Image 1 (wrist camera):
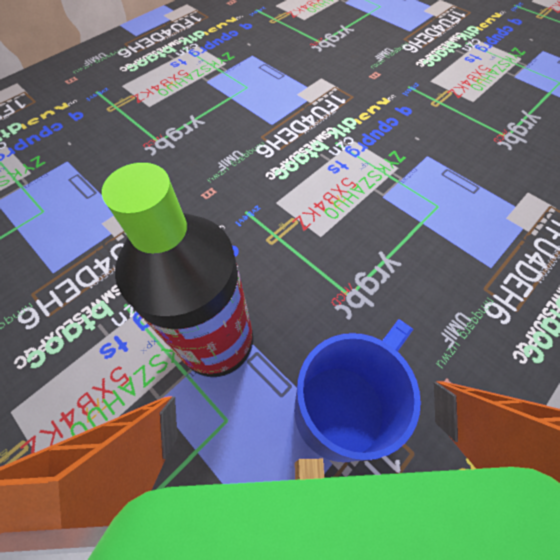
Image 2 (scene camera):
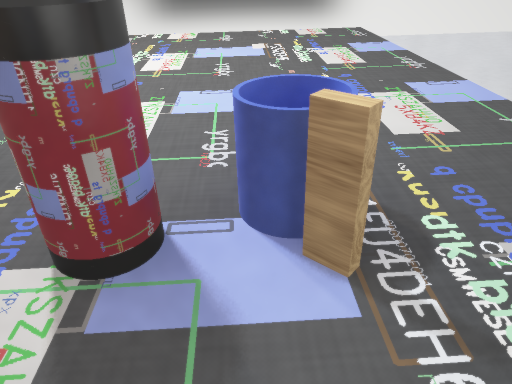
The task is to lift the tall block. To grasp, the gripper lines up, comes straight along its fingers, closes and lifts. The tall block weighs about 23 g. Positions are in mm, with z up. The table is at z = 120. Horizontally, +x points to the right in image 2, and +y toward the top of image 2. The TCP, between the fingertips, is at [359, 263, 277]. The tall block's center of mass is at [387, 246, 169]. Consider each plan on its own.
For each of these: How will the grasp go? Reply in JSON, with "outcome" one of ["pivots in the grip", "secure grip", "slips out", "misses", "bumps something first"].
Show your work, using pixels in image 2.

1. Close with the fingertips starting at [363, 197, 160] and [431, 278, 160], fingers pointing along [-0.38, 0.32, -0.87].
Open fingertips: [300, 265] and [399, 173]
Their height above the table: 40 mm
Way in: clear.
The fingers overlap it by 19 mm from their tips.
Width at the pads: 12 mm
Once gripped, the pads press on it head-on.
Weight: about 23 g
Center of mass: [337, 188]
The pads can hold that.
Answer: {"outcome": "secure grip"}

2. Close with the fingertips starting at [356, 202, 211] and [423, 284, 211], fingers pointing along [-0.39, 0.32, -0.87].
Open fingertips: [285, 152] and [397, 86]
Their height above the table: 91 mm
Way in: clear.
The fingers overlap it by 11 mm from their tips.
Width at the pads: 12 mm
Once gripped, the pads press on it head-on.
Weight: about 23 g
Center of mass: [337, 188]
The pads can hold that.
Answer: {"outcome": "secure grip"}

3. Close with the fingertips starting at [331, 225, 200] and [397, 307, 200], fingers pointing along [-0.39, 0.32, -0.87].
Open fingertips: [223, 153] and [341, 94]
Their height above the table: 80 mm
Way in: a finger hits the mug at [357, 89].
Answer: {"outcome": "bumps something first"}

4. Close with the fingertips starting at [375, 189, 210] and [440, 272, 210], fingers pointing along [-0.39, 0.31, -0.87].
Open fingertips: [342, 169] and [436, 93]
Their height above the table: 90 mm
Way in: clear.
Between the pads: nothing. They close 3 mm to the side of it.
Answer: {"outcome": "misses"}

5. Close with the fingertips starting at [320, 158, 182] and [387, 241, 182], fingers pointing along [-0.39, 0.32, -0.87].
Open fingertips: [177, 297] and [341, 171]
Their height above the table: 62 mm
Way in: a finger hits the tall block at [376, 104].
Answer: {"outcome": "bumps something first"}

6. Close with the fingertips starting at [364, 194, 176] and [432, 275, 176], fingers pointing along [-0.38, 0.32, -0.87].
Open fingertips: [306, 240] and [408, 150]
Their height above the table: 56 mm
Way in: clear.
The fingers overlap it by 13 mm from their tips.
Width at the pads: 12 mm
Once gripped, the pads press on it head-on.
Weight: about 23 g
Center of mass: [337, 188]
The pads can hold that.
Answer: {"outcome": "secure grip"}
